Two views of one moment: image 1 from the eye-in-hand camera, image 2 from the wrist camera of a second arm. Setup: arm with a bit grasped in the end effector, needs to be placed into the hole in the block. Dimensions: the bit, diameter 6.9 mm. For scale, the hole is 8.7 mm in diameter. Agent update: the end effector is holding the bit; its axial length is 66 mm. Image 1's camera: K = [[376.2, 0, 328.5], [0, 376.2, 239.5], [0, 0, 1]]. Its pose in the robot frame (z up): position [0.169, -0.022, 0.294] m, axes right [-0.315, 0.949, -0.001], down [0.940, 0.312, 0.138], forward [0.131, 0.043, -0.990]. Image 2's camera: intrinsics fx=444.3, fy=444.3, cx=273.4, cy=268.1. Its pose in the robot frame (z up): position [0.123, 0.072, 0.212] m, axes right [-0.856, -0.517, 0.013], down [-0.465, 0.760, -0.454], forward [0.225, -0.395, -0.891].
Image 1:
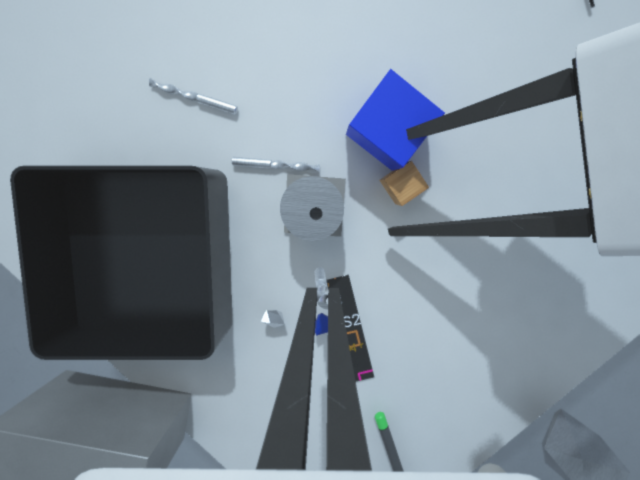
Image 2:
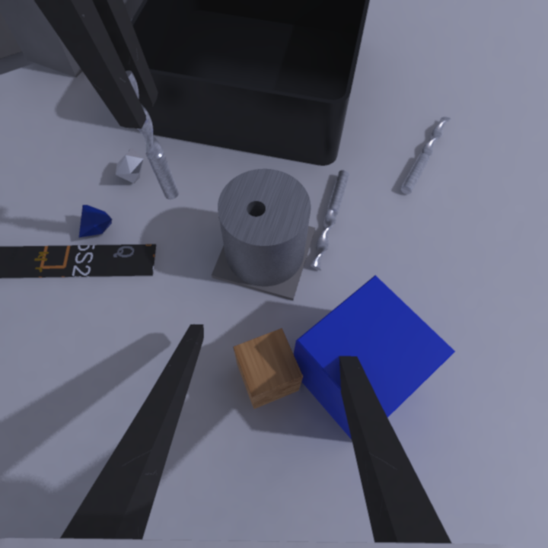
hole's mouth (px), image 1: (316, 213)
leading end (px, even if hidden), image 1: (319, 272)
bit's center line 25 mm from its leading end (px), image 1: (320, 282)
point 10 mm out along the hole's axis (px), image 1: (315, 214)
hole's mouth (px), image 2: (256, 208)
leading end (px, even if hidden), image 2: (171, 194)
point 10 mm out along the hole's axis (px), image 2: (255, 195)
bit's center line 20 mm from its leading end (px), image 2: (160, 166)
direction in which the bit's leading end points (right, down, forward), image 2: [0.03, 0.41, 0.91]
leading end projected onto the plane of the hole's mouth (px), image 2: (172, 196)
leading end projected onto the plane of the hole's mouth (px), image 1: (319, 271)
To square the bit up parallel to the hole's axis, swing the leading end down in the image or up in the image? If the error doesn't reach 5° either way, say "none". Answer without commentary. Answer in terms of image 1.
none
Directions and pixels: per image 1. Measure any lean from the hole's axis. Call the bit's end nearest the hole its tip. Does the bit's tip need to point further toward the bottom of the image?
Yes
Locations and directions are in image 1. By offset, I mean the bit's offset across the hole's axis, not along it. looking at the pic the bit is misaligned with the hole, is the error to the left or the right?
to the right
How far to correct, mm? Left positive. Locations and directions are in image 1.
2.3 mm
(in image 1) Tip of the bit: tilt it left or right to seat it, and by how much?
Right by 3°
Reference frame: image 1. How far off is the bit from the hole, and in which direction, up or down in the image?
38.9 mm down
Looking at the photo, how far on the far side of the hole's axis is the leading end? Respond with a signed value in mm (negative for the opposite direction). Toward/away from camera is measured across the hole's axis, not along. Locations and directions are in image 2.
14.1
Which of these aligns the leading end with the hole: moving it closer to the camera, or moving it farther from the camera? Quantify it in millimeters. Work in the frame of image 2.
14.1 mm closer
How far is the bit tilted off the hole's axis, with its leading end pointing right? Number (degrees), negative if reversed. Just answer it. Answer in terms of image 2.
3
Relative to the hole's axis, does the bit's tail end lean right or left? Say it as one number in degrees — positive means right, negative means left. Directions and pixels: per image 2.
-3
